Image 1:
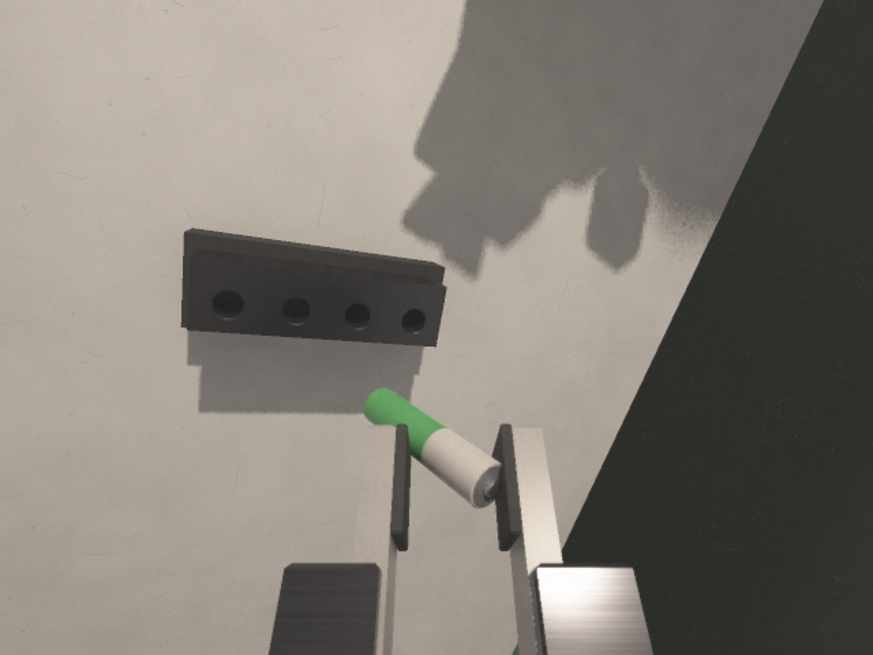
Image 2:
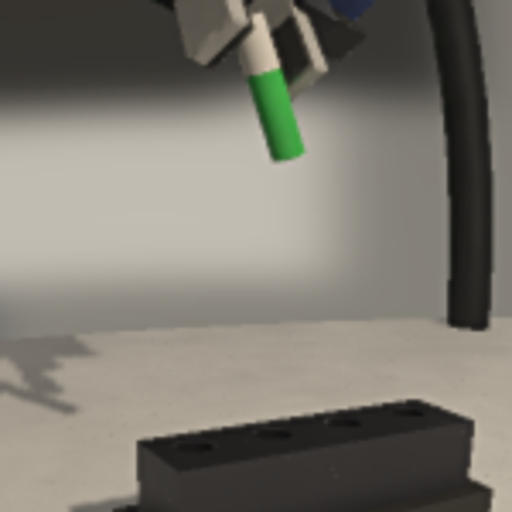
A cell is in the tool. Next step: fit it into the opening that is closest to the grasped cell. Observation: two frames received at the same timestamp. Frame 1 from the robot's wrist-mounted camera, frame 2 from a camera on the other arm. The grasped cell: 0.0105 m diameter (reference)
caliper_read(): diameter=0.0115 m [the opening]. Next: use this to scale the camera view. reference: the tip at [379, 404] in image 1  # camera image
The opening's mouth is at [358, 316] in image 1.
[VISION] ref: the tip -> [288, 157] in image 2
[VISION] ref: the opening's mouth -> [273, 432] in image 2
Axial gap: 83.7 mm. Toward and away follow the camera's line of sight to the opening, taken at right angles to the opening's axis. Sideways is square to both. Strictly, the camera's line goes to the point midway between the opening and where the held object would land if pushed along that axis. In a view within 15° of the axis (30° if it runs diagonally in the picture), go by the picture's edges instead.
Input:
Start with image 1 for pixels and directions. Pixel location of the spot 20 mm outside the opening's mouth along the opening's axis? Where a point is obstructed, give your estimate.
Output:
[365, 329]
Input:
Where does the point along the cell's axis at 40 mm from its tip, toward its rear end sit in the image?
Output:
[476, 476]
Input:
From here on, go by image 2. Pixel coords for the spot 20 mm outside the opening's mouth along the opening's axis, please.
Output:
[274, 369]
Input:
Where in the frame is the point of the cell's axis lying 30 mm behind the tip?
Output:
[259, 61]
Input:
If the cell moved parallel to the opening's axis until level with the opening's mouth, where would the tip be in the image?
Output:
[286, 427]
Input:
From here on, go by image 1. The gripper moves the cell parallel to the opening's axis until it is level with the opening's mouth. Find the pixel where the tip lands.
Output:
[342, 322]
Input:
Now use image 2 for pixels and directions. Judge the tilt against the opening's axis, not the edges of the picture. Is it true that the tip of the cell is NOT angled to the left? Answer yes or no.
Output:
yes
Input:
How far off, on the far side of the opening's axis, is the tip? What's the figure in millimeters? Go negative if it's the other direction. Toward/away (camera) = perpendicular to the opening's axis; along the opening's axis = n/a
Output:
6.4
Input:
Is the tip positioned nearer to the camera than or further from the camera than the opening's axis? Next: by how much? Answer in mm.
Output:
further, 6.4 mm
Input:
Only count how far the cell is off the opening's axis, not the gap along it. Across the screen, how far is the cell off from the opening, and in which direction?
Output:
3.9 mm to the right
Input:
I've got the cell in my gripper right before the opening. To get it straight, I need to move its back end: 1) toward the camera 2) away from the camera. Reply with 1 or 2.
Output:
2
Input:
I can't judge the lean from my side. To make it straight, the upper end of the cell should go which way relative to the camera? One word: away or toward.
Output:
away
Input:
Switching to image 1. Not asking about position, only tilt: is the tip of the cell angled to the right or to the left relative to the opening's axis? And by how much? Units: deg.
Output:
left, 18 degrees
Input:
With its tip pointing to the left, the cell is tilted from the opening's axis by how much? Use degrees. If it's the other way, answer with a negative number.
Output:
18
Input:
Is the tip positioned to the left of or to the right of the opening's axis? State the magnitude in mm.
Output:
left, 7.5 mm
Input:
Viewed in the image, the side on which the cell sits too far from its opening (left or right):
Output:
Left
